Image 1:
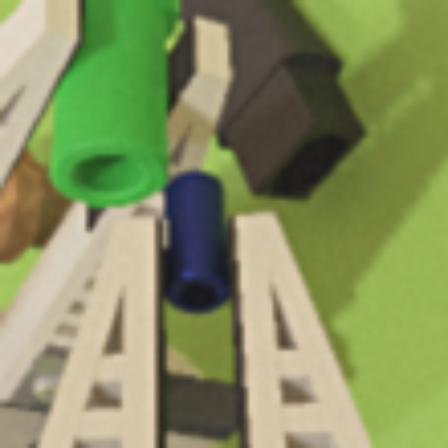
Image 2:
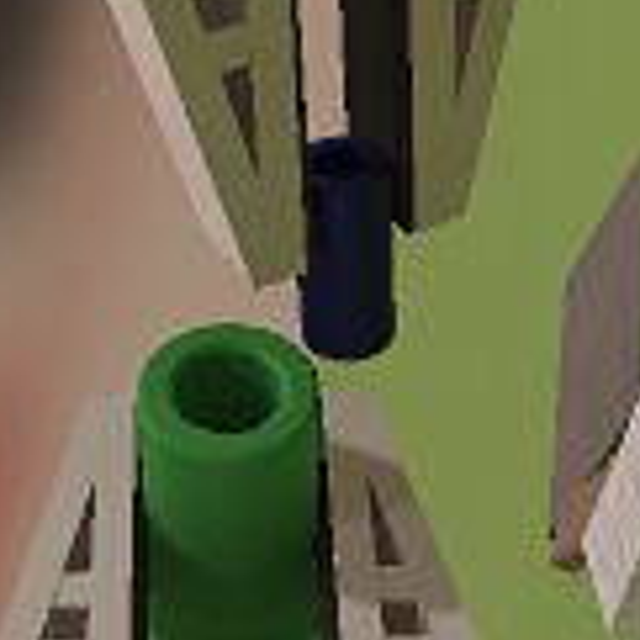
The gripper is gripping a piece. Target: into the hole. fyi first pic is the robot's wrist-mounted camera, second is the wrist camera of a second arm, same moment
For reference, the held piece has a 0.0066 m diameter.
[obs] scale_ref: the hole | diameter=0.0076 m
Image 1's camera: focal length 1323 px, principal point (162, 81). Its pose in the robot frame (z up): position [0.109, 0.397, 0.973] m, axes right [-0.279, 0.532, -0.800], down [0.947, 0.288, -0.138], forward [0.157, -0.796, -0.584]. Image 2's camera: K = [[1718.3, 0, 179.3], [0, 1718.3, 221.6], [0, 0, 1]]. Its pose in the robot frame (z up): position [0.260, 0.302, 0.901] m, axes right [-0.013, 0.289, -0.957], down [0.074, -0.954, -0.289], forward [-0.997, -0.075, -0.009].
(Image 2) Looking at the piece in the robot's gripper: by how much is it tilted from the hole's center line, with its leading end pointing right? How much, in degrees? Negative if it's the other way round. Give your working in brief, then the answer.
Leading end at (348, 331)
10 mm back along its center line: (341, 214)
If it were straight, that would be at (353, 227)
The difference has a component of 10.8 px left
At about 15.22 px/mm, that's 10.8 / 15.22 = 0.7 mm
Its rear end leans asin(0.7 / 10) = 4° that way, so its leading end points right
=> 4
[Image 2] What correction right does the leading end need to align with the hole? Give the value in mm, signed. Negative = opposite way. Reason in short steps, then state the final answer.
Leading end at (348, 331), hole at (228, 386)
Gap along the axis ≈ 1.8 mm
Pushed straight in, it lands at (347, 348)
Its miss has a component of 119.3 px right
Scale that way ≈ 14.36 px/mm
Offset = 119.3 / 14.36 = 8.3 mm
=> -8.3
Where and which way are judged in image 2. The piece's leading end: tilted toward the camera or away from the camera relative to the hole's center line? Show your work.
Leading end at (348, 331)
10 mm back along its center line: (341, 214)
If it were straight, that would be at (353, 227)
The difference has a component of 14.6 px away from the camera
At about 10.46 px/mm, that's 14.6 / 10.46 = 1.4 mm
Its rear end leans asin(1.4 / 10) = 8° that way, so its leading end points toward the camera
=> toward
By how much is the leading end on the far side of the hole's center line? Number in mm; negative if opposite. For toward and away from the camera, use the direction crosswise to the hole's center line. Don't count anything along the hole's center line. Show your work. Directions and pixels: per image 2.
Image 2: leading end at (348, 331), hole at (228, 386)
Image 1: leading end at (194, 191), hole at (109, 177)
Let g be the gap along the axis, d the offset away from image 2's camera, and s the offset to the right in image 2
s ≈ 8.3 mm
In image 2 it looks 3.6 mm out along the axis: 0.65 g + 0.76 d - 0.04 s = 3.6
In image 1 it looks 1.4 mm out along the axis: 0.82 g - 0.53 d + 0.22 s = 1.4
Solving: g = 1.8 mm, d = 3.6 mm
=> 3.6
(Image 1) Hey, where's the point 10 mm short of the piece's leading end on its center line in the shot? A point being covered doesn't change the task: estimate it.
(196, 262)
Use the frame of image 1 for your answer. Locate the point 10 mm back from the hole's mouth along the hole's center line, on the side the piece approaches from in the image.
(108, 256)
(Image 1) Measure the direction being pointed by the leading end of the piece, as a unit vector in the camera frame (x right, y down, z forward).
[-0.01, -0.67, 0.74]
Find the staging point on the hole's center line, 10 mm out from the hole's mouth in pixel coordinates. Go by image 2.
(225, 285)
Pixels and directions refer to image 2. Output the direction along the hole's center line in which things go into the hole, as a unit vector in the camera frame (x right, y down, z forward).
[0.04, 0.72, 0.69]
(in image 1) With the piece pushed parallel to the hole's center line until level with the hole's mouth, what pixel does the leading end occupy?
(193, 177)
